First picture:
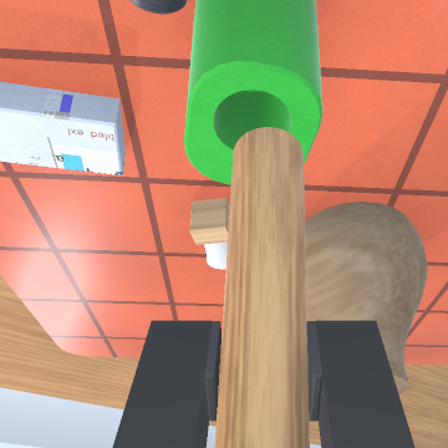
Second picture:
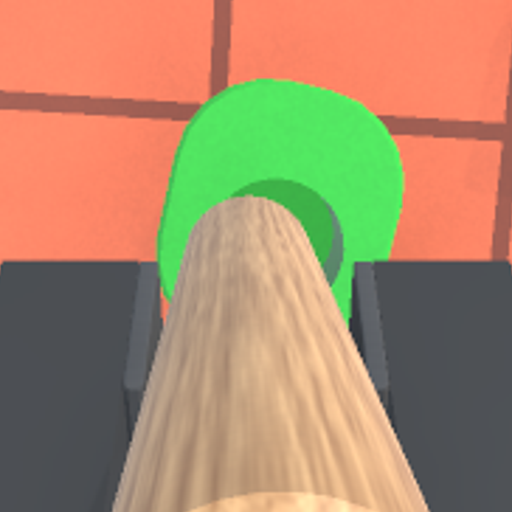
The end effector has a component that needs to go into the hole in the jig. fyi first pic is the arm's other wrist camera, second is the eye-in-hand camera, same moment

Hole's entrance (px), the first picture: (252, 124)
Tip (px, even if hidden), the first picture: (268, 154)
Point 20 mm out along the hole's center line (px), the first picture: (251, 199)
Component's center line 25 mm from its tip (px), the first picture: (266, 252)
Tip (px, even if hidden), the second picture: (247, 258)
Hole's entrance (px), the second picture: (275, 247)
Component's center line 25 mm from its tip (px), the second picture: (251, 301)
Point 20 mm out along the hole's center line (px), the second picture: (278, 267)
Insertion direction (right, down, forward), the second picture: [0.00, -0.19, 0.98]
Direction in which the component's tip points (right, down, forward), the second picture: [-0.02, -0.24, 0.97]
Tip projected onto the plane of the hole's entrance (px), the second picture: (248, 250)
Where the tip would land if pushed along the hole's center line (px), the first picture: (268, 123)

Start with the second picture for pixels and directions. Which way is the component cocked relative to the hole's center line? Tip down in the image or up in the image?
Up

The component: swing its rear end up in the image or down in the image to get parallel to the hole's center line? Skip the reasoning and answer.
Up

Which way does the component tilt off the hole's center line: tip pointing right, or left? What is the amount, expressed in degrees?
1° left

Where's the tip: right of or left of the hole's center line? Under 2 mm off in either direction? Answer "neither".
Left

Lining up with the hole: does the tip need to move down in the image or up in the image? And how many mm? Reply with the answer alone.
0.3 mm up

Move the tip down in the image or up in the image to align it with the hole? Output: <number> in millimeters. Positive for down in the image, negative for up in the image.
-0.3

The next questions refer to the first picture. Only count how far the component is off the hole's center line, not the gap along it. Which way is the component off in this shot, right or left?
It's off to the right.
